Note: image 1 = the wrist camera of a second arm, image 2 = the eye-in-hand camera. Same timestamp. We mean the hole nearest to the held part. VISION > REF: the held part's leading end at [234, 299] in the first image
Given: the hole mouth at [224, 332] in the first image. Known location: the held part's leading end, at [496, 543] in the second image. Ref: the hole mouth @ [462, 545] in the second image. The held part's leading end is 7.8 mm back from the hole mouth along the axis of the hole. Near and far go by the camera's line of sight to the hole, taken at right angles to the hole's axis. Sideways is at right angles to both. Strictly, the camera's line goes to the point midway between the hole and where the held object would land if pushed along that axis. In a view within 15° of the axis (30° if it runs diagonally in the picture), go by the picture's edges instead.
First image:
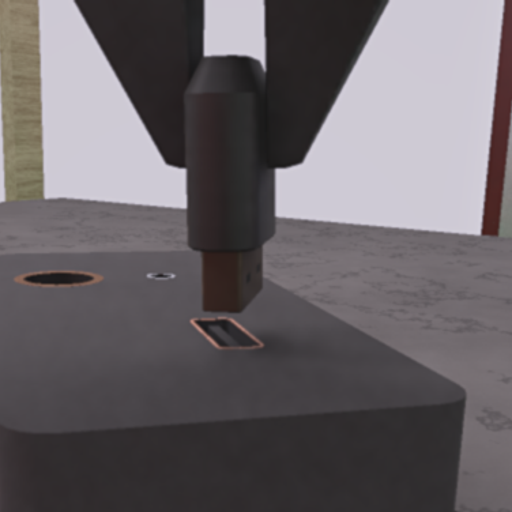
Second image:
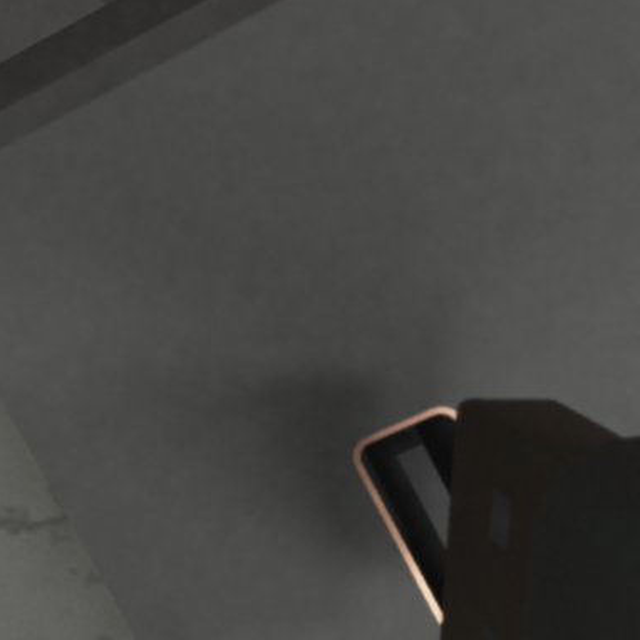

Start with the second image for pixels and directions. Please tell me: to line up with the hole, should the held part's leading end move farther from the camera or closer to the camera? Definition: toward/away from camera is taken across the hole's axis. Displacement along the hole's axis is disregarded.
Farther

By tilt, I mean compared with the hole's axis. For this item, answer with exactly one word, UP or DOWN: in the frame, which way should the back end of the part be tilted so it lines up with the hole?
DOWN

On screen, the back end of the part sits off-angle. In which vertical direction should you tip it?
Down

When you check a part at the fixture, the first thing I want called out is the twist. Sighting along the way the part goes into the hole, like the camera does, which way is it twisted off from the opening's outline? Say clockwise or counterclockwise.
clockwise

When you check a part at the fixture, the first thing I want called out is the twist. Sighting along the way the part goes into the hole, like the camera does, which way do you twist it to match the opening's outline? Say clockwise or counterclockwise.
counterclockwise

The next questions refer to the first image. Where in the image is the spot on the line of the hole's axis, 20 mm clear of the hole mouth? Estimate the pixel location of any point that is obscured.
[227, 229]

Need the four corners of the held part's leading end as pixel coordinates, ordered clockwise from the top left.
[200, 312], [228, 287], [263, 288], [241, 313]

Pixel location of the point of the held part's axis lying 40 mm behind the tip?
[232, 71]

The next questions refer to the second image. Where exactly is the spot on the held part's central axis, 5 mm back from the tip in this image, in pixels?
[551, 589]

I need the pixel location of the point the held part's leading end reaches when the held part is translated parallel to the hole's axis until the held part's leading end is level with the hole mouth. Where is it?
[431, 483]

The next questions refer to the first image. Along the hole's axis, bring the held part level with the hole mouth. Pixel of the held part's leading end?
[233, 340]

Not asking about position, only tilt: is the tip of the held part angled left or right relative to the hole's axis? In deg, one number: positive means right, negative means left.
+2

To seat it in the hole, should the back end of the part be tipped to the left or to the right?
right
